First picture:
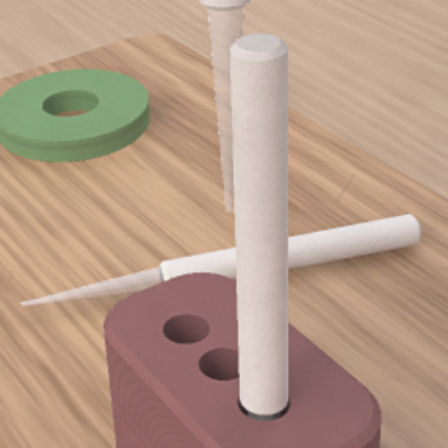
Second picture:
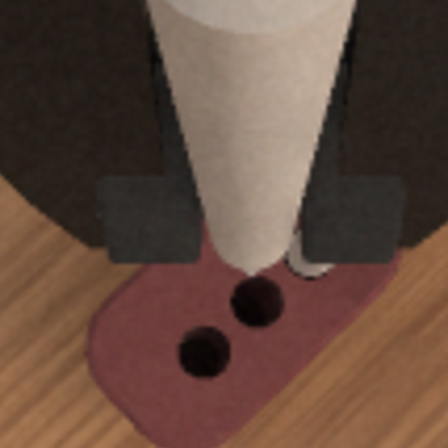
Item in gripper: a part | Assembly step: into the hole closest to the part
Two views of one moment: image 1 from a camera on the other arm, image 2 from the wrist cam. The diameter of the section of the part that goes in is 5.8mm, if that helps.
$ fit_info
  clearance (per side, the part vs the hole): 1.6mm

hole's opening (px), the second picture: [257, 302]
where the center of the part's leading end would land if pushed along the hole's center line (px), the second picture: [235, 294]
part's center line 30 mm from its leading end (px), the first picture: [226, 45]
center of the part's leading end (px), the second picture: [251, 273]
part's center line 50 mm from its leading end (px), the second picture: [251, 208]
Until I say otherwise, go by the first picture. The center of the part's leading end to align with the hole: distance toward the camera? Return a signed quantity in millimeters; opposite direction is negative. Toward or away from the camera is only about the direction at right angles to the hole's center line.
3.4
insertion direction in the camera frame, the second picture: [-0.08, 0.15, 0.99]
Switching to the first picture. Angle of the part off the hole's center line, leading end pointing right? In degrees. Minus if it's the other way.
-1
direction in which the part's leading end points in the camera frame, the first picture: [0.09, 0.90, 0.44]
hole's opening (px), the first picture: [223, 364]
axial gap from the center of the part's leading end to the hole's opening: 31.2 mm
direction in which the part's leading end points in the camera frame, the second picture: [0.00, 0.15, 0.99]
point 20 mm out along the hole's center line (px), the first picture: [219, 275]
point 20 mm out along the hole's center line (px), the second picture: [269, 291]
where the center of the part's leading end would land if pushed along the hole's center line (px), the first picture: [233, 351]
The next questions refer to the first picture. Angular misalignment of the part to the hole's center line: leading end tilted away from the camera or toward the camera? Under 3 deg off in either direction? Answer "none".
toward
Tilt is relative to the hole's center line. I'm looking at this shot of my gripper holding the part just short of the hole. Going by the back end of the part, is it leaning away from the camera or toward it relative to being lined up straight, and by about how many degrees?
Away from the camera, 5°
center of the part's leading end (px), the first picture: [229, 210]
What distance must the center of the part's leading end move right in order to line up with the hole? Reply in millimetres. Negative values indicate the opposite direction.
-2.0
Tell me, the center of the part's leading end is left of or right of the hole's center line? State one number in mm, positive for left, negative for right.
-2.0
